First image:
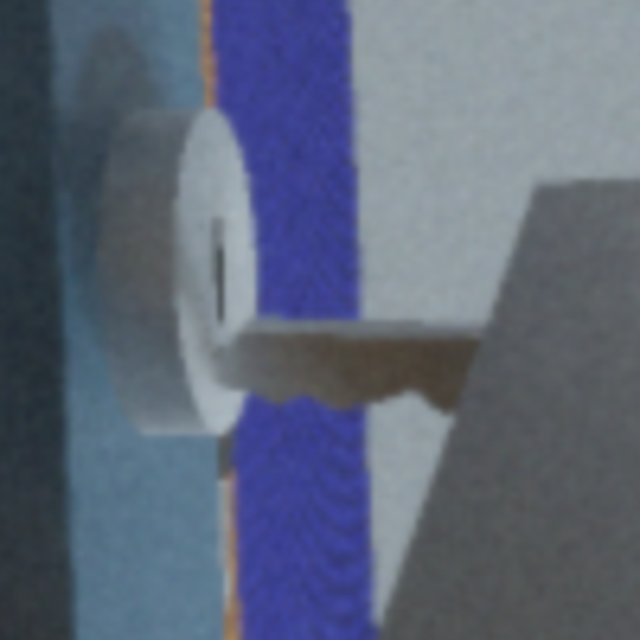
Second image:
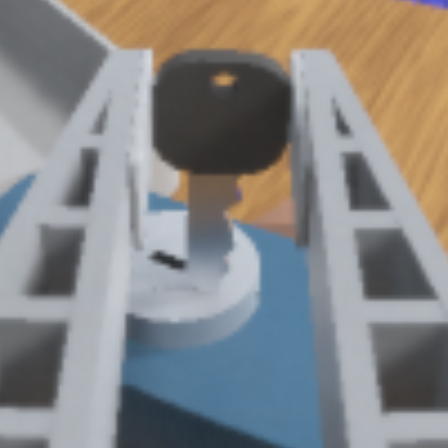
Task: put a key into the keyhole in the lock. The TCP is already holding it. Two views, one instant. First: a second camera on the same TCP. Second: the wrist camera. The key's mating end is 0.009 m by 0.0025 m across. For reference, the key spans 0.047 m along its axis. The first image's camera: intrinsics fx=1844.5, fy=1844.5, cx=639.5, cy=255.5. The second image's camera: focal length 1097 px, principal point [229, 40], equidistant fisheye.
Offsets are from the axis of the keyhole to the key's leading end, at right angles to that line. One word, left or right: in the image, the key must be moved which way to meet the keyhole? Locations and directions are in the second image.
left
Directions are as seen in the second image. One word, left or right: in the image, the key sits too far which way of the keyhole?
right
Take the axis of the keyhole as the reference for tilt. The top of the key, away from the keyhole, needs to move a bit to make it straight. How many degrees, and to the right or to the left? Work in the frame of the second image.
2° to the left
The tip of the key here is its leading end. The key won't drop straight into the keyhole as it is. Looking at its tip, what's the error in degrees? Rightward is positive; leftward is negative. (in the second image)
-2°
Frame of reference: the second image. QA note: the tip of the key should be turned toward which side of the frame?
Right
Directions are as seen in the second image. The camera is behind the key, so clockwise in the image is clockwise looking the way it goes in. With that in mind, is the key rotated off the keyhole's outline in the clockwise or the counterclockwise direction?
It's rotated off in the counterclockwise direction.
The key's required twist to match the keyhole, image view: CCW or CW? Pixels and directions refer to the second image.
CW
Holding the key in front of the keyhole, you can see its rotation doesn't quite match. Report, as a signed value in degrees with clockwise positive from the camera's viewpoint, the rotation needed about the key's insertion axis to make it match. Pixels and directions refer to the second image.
+28 degrees
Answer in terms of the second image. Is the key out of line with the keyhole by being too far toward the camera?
Yes
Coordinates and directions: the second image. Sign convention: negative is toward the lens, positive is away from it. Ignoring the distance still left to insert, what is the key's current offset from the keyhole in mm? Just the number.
-7
